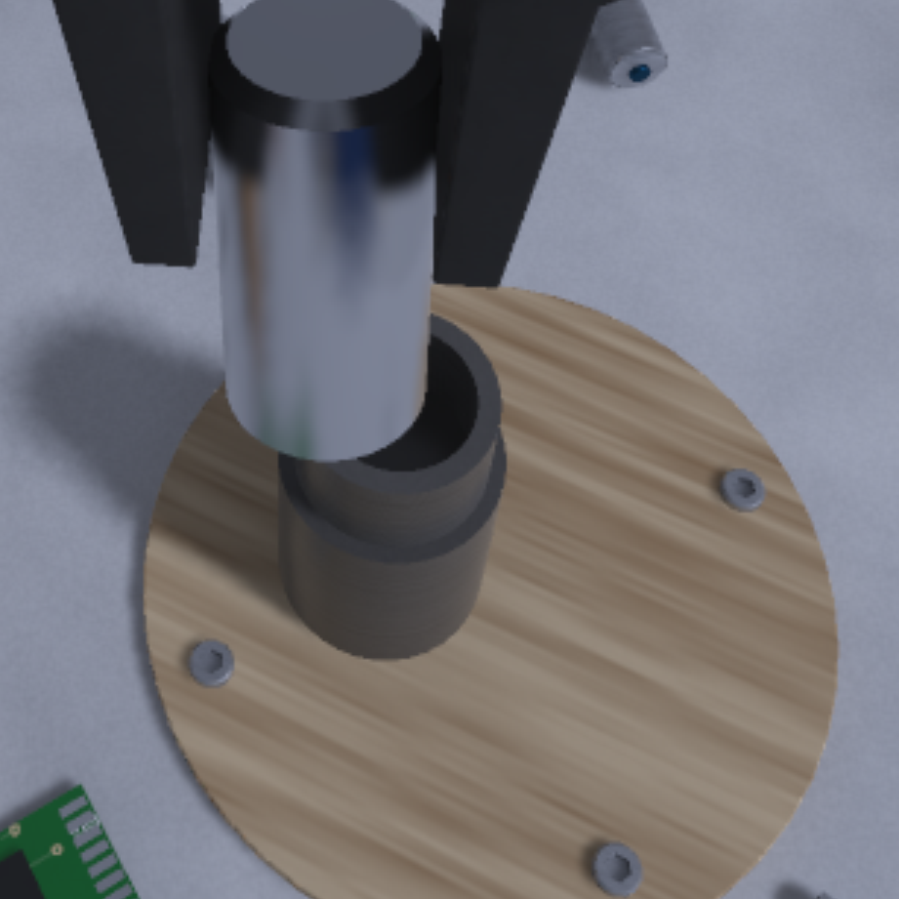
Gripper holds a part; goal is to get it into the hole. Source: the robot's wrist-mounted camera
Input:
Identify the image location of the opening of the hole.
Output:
(397, 396)
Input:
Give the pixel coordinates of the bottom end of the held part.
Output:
(325, 392)
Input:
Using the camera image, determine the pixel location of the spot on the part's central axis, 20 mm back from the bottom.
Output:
(324, 233)
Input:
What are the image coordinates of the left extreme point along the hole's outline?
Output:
(317, 388)
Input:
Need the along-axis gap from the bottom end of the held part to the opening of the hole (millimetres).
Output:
38.1 mm
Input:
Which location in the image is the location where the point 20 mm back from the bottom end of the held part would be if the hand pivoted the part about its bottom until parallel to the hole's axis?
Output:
(329, 276)
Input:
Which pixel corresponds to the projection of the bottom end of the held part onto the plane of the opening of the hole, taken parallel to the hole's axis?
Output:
(319, 558)
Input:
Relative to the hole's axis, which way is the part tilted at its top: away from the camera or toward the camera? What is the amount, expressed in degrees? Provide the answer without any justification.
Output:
Away, 13 deg
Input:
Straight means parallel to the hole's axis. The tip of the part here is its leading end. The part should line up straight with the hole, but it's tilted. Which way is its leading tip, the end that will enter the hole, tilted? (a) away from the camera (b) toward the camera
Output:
b
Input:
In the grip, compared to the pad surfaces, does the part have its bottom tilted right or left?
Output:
Right
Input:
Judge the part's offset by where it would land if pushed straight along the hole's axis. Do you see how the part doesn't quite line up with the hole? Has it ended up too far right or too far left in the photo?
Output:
It's ended up too far left.
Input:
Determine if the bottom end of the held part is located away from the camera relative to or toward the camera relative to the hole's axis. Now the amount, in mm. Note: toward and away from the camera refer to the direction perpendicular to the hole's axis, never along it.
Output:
Toward, 20.5 mm
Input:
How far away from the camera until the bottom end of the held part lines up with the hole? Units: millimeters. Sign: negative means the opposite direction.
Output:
+20.5
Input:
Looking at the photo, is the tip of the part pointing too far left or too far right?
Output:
It's pointing too far right.
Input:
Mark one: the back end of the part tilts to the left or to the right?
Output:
left
